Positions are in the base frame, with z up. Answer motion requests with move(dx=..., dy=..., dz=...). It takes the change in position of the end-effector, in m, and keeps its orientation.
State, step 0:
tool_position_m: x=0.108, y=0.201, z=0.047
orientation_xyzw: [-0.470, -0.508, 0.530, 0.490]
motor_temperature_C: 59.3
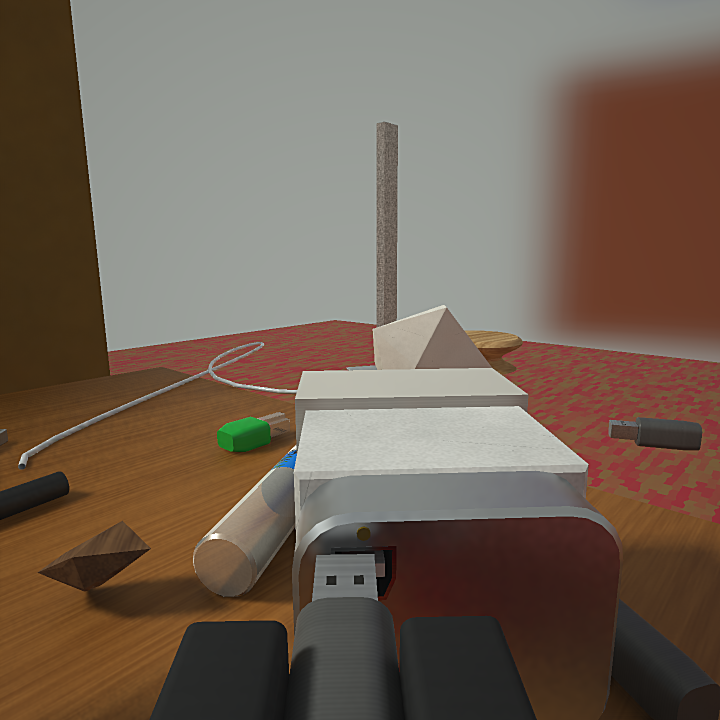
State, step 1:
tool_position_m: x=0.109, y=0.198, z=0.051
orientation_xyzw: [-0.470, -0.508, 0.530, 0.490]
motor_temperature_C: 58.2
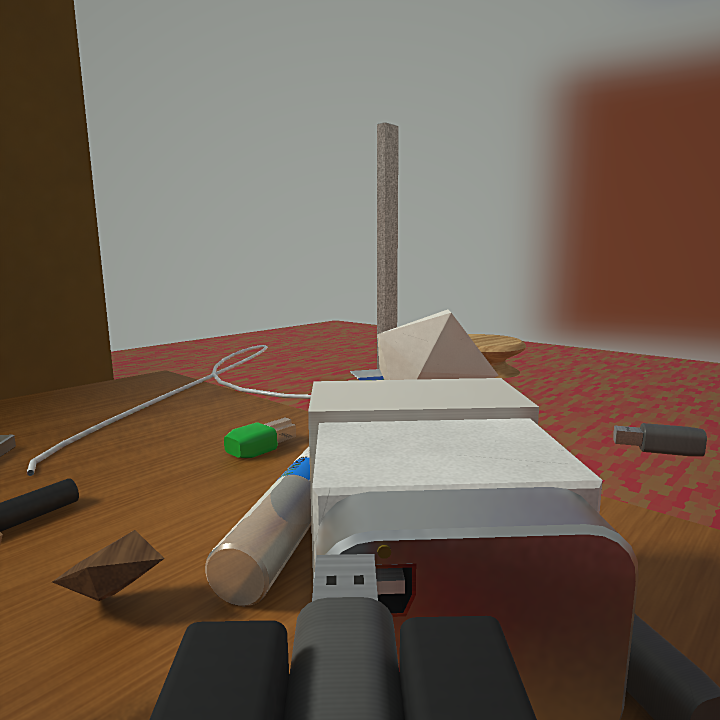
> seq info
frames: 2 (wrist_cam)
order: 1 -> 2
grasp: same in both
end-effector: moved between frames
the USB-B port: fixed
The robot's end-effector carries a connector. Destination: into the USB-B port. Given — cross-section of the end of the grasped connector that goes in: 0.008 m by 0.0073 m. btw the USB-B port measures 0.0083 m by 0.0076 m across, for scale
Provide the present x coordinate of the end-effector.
0.109
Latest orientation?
[-0.470, -0.508, 0.530, 0.490]
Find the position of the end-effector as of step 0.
x=0.108, y=0.201, z=0.047
